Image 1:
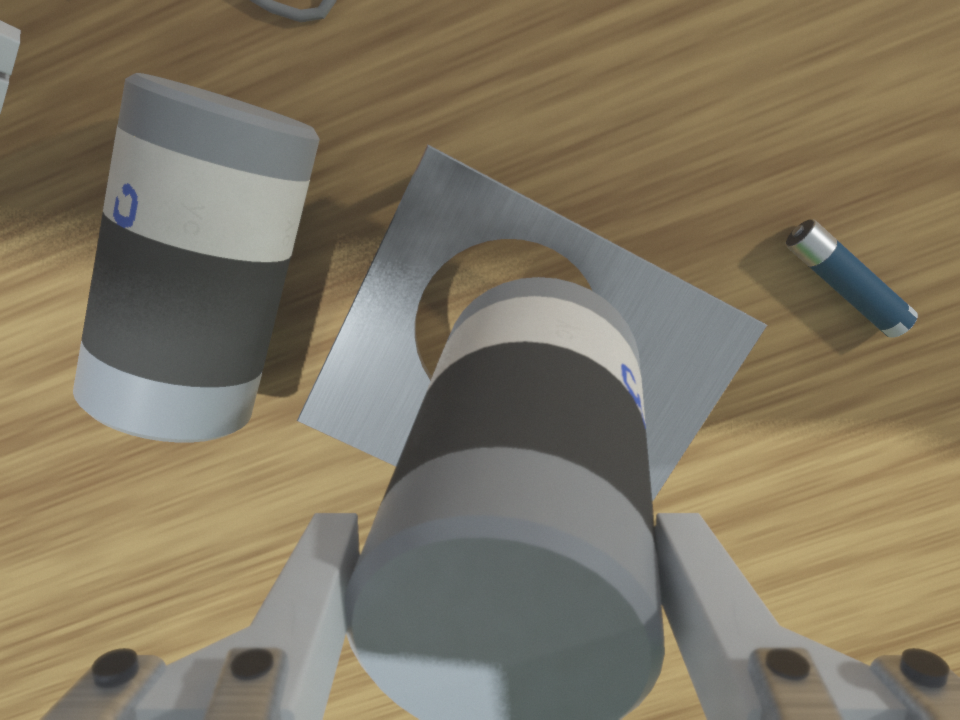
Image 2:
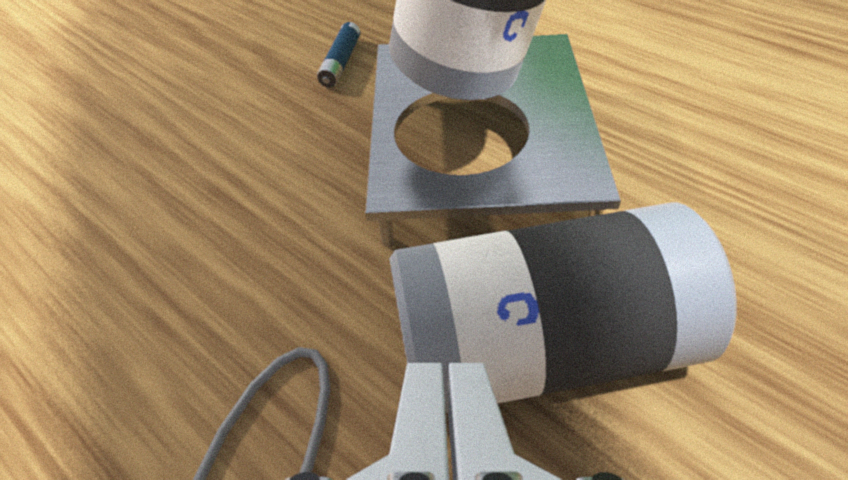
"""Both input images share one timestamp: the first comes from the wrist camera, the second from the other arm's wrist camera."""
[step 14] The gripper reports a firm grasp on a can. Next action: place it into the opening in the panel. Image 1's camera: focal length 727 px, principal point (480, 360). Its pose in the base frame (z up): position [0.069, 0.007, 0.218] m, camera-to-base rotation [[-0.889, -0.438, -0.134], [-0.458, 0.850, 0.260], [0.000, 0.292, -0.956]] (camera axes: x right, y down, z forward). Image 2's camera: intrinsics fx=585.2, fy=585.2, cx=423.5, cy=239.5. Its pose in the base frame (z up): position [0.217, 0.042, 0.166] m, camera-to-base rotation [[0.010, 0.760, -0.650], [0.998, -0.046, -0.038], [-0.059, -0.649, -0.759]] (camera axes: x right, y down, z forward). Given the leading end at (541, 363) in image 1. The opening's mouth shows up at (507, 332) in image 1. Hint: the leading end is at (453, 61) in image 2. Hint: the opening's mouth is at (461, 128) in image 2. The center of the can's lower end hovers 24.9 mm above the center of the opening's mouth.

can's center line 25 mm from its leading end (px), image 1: (532, 419)
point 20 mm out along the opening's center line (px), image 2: (460, 83)
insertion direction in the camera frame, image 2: [0.06, 0.65, 0.76]
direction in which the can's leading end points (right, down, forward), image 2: [-0.19, 0.61, 0.77]
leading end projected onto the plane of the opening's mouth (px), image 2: (454, 117)
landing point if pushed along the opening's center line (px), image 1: (534, 336)

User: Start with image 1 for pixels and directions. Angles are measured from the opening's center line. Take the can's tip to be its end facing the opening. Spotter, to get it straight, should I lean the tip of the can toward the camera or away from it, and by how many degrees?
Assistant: Away from the camera, 10°

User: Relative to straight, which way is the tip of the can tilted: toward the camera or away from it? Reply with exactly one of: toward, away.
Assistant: toward

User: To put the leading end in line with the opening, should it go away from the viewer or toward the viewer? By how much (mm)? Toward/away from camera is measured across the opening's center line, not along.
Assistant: 2.8 mm toward

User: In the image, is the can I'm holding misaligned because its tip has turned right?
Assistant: Yes

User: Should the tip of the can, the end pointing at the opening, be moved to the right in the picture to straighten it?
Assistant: No
